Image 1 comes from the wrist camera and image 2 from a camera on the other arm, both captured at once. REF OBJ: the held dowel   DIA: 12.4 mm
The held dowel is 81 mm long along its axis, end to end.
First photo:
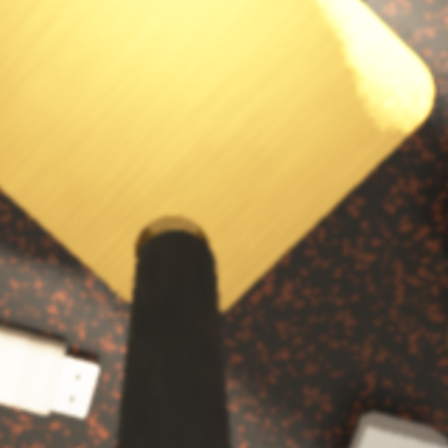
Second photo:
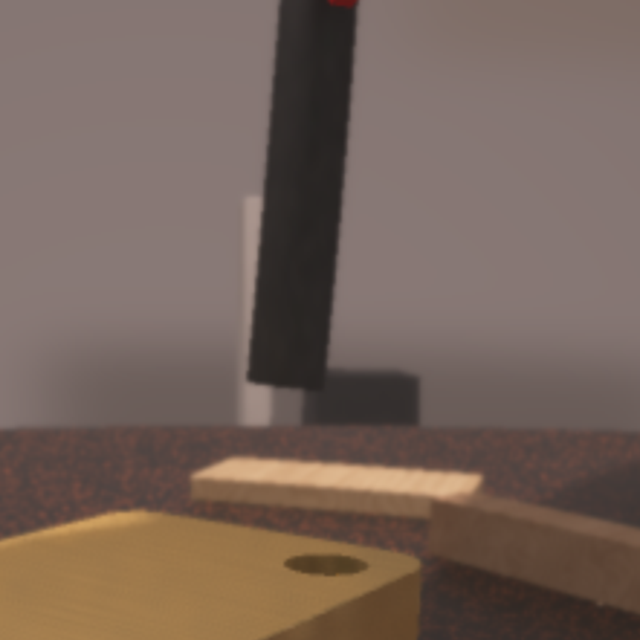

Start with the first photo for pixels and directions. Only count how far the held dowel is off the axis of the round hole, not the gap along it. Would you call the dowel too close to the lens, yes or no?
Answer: Yes

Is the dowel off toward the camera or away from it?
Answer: toward

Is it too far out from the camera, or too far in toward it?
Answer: Too far in toward the camera, 7.1 mm.

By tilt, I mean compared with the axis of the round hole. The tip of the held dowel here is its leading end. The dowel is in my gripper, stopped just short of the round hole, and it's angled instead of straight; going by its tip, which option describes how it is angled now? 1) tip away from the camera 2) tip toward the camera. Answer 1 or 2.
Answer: 2

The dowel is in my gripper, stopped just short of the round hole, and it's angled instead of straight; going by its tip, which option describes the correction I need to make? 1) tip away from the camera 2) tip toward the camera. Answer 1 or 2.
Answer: 1
